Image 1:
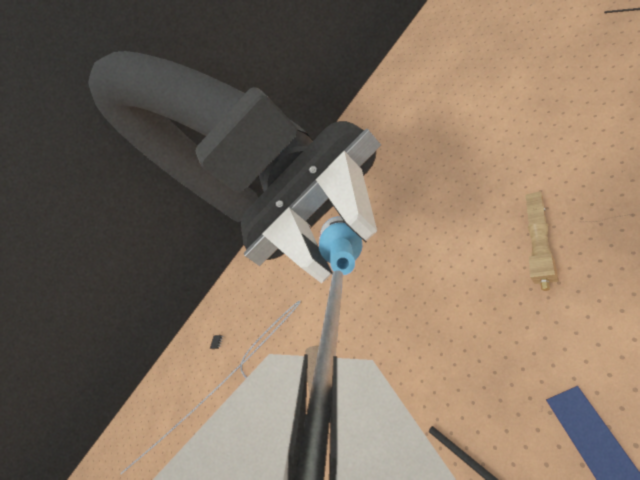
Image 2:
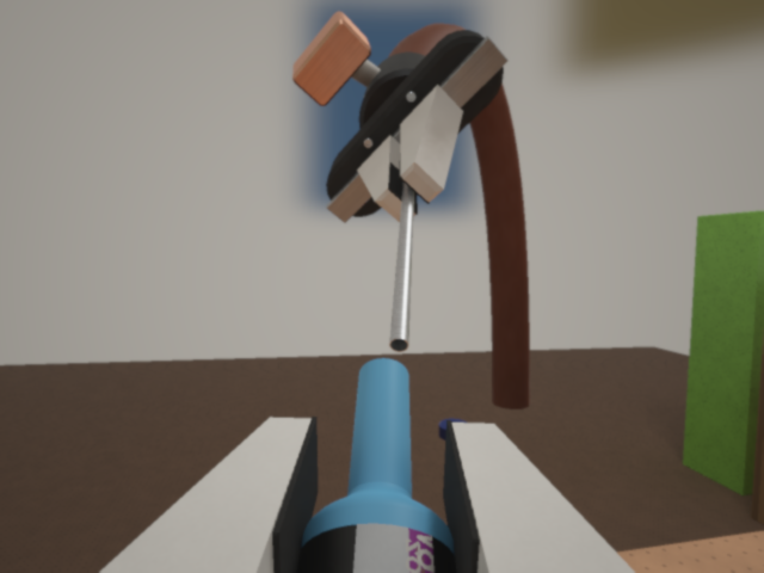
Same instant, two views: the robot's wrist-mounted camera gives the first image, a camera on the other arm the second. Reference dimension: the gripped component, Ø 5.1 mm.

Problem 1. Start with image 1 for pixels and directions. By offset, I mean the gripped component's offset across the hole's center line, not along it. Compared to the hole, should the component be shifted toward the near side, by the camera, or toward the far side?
Toward the near side, 2.4 mm.
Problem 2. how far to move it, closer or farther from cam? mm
closer, 2.4 mm
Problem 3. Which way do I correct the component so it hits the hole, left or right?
right
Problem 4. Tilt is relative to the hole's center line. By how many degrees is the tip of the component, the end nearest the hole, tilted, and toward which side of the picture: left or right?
3.5° to the right
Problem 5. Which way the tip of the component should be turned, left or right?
It should be turned to the left.
